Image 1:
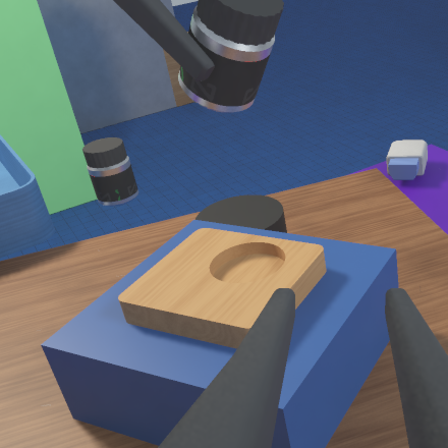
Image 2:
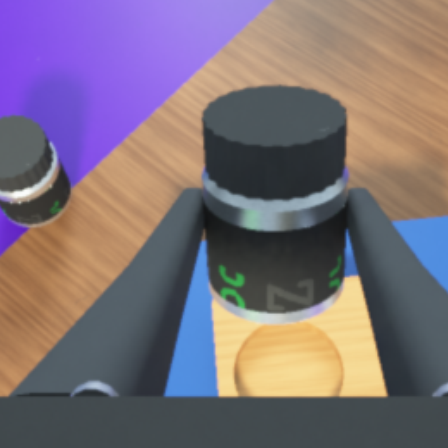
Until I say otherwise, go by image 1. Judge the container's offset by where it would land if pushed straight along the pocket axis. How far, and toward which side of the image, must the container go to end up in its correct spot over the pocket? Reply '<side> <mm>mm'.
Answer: left 2mm
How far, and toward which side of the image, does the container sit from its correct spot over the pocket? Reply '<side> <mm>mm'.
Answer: right 2mm
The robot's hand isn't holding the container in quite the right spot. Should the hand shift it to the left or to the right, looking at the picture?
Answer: It should shift it to the left.
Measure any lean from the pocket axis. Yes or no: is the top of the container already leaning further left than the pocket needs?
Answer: no
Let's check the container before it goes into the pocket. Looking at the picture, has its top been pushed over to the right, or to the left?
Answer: Right
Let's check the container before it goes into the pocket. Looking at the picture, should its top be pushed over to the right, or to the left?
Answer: Left
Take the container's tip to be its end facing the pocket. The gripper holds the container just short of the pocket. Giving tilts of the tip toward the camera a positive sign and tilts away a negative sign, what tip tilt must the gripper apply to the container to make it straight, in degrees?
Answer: +22°
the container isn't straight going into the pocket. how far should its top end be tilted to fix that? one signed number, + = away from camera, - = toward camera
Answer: +22°
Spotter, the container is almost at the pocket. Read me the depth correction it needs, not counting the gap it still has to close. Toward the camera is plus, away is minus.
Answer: +4 mm
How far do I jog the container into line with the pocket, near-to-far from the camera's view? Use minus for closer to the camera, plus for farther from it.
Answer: -4 mm
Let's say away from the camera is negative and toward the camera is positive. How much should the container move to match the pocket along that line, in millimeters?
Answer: +4 mm
